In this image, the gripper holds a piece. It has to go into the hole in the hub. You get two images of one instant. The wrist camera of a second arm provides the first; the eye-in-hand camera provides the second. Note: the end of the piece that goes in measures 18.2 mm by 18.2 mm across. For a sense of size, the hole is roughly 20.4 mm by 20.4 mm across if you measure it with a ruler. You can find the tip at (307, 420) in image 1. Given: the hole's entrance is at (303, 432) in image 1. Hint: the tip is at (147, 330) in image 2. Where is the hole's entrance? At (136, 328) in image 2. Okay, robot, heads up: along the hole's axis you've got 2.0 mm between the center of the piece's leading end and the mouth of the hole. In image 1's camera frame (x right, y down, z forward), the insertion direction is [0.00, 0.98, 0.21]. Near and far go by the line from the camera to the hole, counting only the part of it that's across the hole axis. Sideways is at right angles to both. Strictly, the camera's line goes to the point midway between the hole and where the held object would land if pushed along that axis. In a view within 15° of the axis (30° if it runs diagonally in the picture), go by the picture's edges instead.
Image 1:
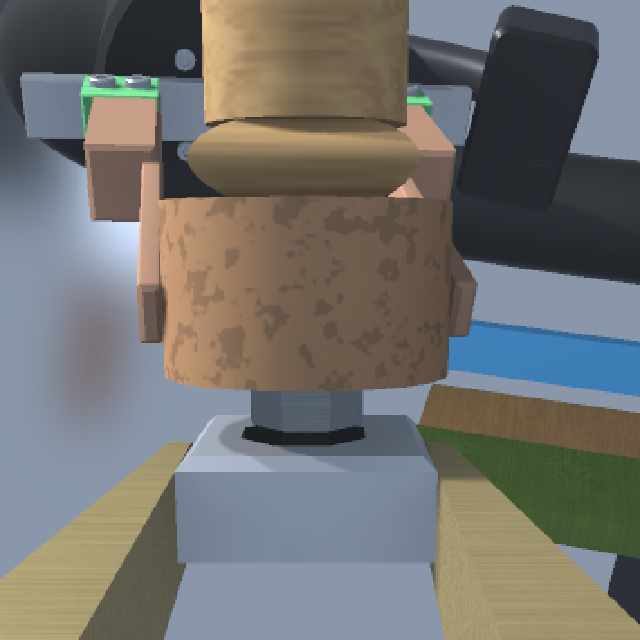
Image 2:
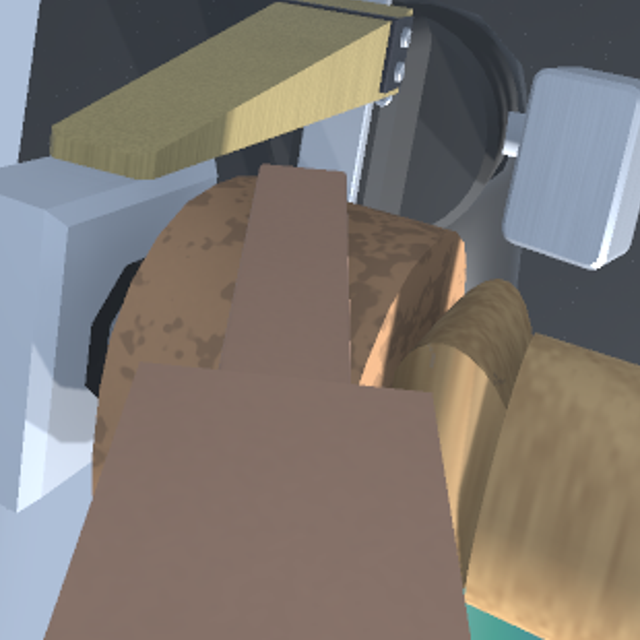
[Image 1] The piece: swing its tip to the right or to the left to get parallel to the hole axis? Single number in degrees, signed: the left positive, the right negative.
0
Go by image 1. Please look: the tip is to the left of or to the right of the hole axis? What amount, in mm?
Right, 0.6 mm
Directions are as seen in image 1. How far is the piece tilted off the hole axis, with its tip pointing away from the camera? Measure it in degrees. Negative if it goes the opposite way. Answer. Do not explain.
0
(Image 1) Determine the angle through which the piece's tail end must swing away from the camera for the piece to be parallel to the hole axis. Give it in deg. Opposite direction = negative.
0
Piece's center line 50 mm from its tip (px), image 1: (305, 105)
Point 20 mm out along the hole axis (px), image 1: (303, 312)
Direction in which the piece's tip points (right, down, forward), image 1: [0.00, 0.98, 0.20]
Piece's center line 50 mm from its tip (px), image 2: (529, 479)
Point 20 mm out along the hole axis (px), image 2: (268, 380)
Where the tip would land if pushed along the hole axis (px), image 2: (134, 325)
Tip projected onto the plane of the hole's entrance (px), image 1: (307, 432)
